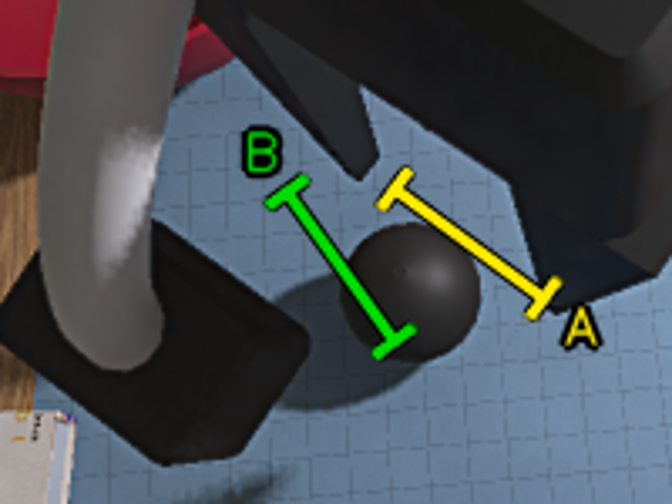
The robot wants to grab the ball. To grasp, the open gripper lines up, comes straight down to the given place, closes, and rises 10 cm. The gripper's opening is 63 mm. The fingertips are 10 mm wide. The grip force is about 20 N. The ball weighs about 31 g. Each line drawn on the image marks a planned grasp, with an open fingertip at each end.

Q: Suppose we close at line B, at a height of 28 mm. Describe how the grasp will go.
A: A finger hits the ball on the way in.
